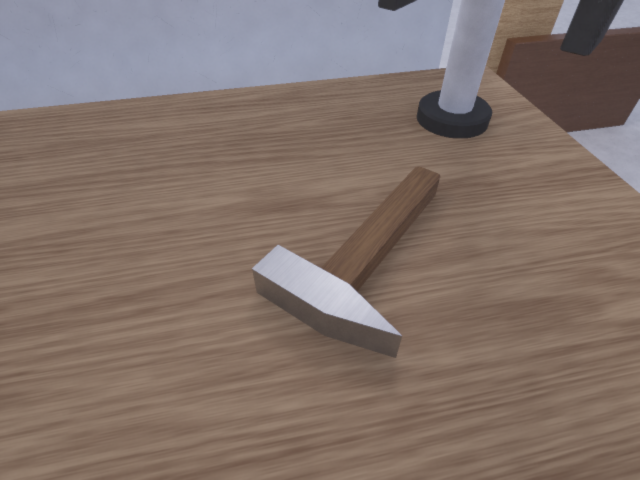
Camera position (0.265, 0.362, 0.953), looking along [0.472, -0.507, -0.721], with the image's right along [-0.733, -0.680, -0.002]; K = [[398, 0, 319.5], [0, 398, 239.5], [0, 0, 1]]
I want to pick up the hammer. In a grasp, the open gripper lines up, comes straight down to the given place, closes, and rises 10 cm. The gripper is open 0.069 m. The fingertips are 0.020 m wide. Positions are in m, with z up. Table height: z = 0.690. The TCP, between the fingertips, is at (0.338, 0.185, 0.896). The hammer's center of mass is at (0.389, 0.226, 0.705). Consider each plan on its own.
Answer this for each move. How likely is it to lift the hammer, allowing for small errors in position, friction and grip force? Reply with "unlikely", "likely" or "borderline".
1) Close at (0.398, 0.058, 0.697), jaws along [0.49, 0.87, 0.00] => unlikely
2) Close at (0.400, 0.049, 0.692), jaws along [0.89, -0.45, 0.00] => unlikely
